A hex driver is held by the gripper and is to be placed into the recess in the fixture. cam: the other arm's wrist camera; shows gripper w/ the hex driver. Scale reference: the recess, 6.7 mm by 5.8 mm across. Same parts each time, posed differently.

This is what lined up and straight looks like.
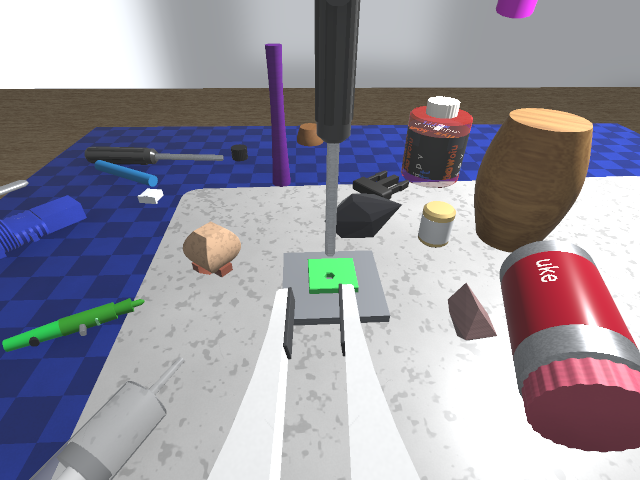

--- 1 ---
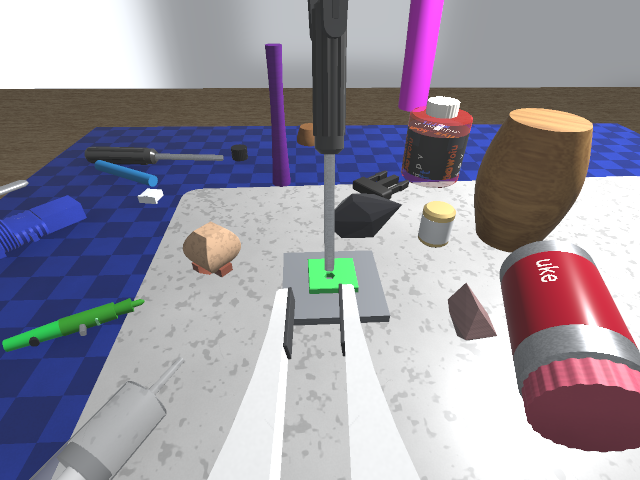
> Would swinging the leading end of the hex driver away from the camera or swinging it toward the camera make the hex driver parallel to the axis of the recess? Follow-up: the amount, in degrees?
17 degrees away
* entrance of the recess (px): (329, 275)
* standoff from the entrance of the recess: 4.8 mm

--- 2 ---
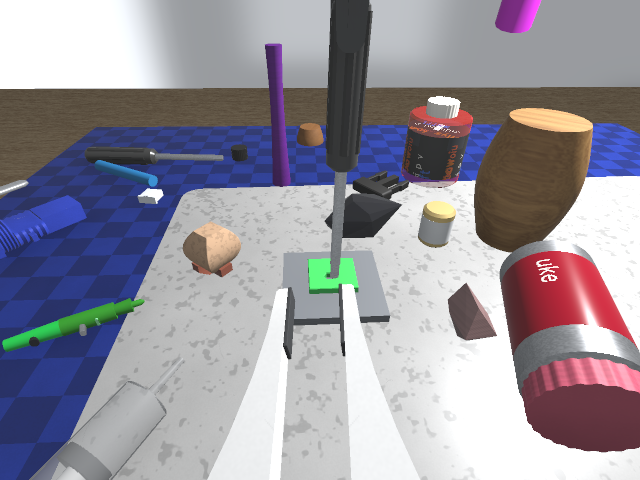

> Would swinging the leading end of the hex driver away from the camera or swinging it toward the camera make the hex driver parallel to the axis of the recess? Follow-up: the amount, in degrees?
3 degrees away
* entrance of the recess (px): (329, 275)
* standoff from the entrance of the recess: 1.3 mm
